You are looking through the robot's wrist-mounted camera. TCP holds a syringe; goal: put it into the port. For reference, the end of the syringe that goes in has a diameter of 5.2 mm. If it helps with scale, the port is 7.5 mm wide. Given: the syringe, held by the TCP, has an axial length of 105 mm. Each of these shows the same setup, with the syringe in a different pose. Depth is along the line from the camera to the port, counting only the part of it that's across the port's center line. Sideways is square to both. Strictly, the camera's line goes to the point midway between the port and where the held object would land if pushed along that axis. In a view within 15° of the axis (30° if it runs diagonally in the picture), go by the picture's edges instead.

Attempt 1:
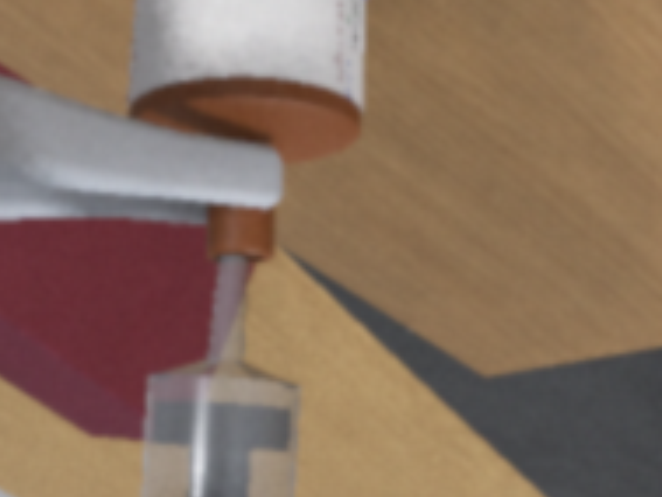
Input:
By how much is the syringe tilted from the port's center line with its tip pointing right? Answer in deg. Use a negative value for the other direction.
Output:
+4

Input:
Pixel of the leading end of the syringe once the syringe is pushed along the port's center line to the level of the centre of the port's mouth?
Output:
(234, 256)

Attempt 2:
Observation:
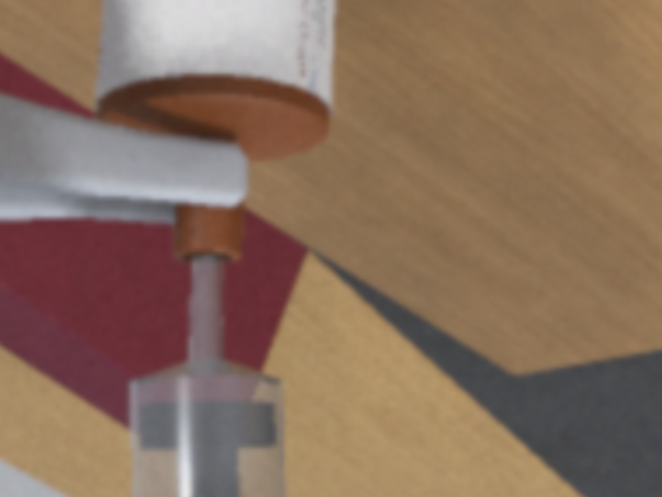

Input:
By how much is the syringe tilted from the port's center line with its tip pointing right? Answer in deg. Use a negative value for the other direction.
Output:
0

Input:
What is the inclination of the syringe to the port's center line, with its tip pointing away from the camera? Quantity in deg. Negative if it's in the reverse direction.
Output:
0

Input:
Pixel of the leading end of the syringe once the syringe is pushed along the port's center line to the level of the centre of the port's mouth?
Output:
(207, 257)

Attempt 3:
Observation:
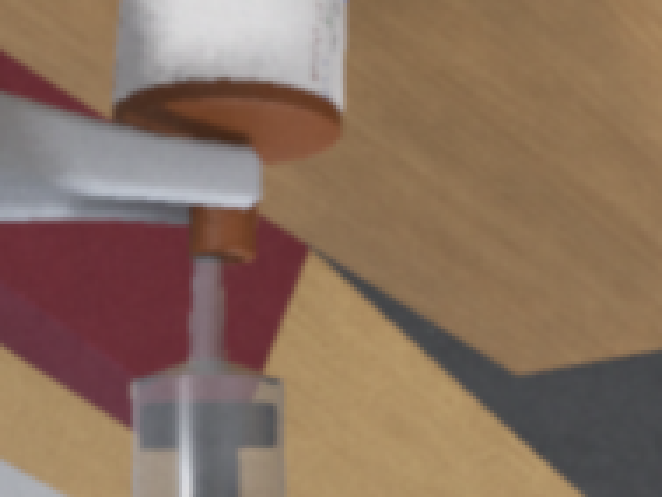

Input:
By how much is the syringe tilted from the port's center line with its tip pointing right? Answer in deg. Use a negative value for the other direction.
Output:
0

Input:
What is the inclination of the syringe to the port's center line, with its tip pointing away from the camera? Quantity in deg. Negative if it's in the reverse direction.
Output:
0

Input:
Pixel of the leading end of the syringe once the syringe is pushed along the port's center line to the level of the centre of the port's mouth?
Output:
(208, 254)

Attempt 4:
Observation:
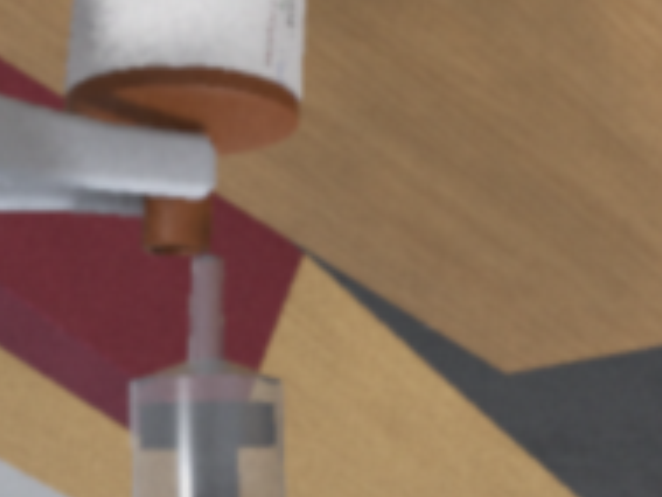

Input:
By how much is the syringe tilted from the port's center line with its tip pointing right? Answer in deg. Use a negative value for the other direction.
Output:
0

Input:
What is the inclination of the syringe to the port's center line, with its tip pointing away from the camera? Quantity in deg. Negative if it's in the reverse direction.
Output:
0

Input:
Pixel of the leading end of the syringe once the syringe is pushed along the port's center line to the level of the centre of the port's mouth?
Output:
(207, 251)

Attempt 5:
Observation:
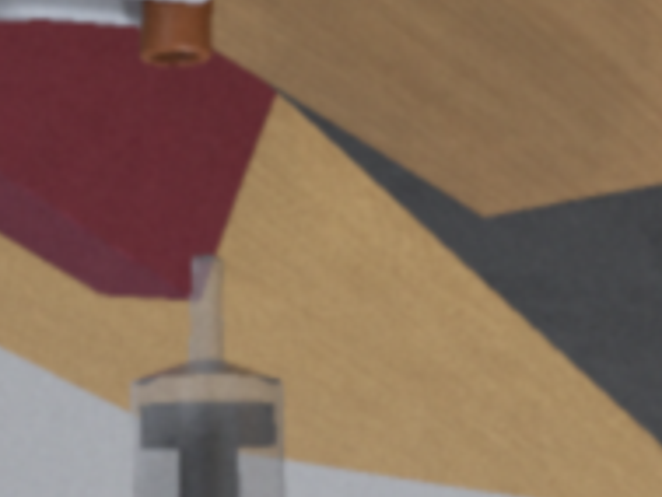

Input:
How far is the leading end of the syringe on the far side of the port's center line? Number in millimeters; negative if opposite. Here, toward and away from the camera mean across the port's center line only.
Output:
+10

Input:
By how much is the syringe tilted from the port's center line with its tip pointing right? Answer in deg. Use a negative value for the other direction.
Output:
+2

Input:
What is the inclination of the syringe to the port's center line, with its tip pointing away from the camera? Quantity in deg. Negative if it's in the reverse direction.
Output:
+6

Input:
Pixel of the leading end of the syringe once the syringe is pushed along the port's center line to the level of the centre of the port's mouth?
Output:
(207, 72)

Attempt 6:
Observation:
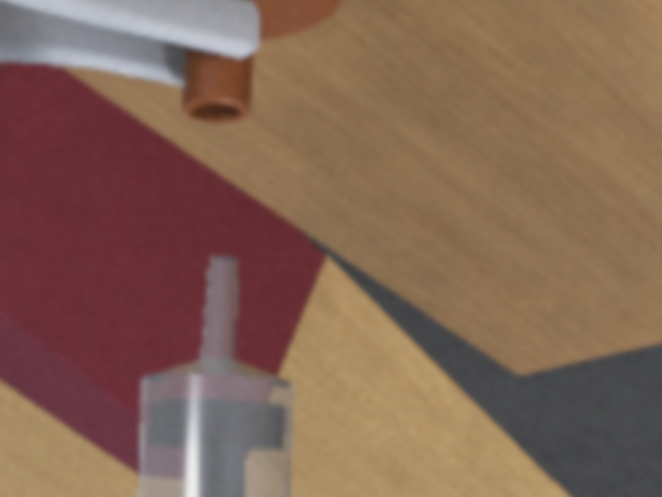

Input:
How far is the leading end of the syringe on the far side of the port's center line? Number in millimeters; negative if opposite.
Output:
+6

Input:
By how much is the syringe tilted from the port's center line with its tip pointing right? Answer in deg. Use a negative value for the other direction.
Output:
+2

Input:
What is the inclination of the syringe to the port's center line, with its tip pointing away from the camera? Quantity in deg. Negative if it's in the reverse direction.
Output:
-2

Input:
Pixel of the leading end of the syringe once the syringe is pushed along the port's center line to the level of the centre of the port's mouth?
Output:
(230, 127)

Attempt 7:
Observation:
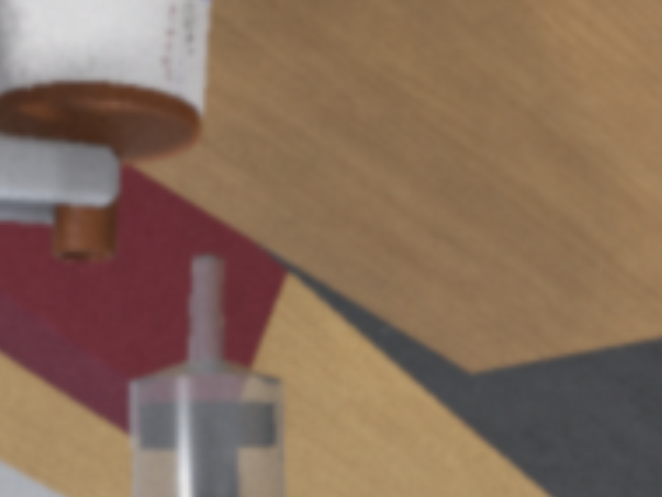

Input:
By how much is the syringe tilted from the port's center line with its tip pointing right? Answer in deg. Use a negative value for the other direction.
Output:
0

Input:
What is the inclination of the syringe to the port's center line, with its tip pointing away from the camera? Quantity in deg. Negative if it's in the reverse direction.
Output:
0

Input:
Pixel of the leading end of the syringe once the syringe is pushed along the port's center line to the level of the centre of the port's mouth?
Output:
(208, 242)

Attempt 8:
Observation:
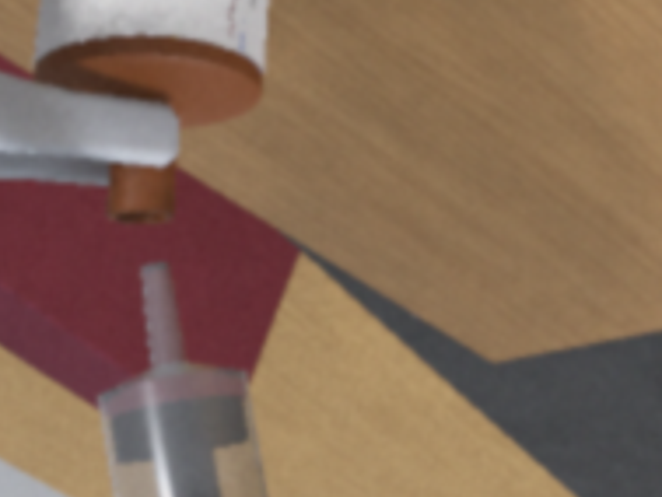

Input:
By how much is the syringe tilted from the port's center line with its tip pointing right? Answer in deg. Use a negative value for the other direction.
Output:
-9

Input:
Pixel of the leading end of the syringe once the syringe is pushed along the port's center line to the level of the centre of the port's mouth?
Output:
(157, 218)
